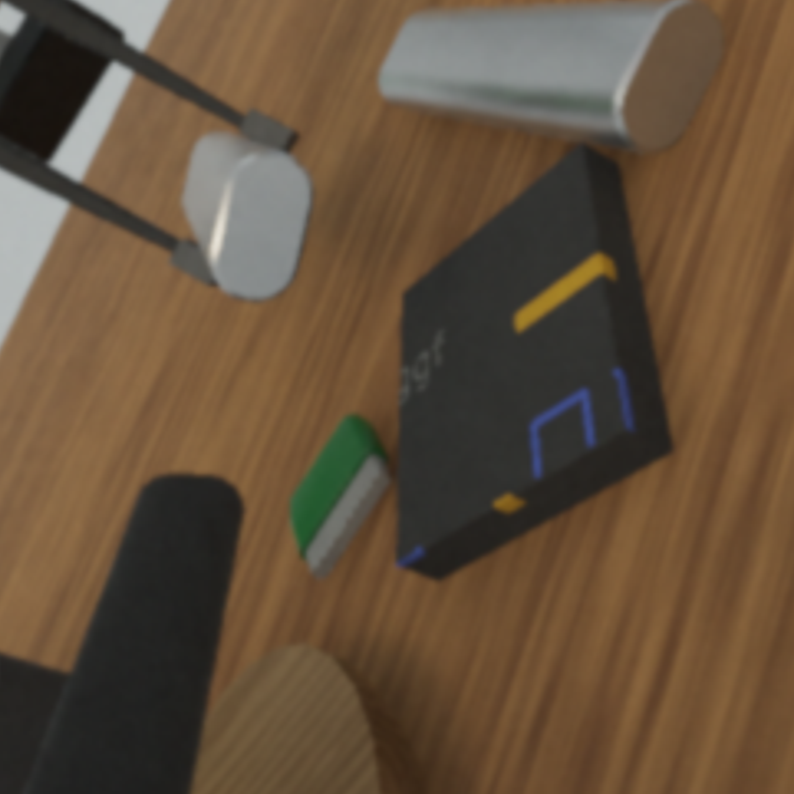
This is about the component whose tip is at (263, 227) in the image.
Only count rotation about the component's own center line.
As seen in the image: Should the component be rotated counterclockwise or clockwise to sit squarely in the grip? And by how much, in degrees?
clockwise, 15.5°
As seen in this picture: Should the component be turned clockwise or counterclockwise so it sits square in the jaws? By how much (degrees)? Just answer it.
clockwise, 15.5°
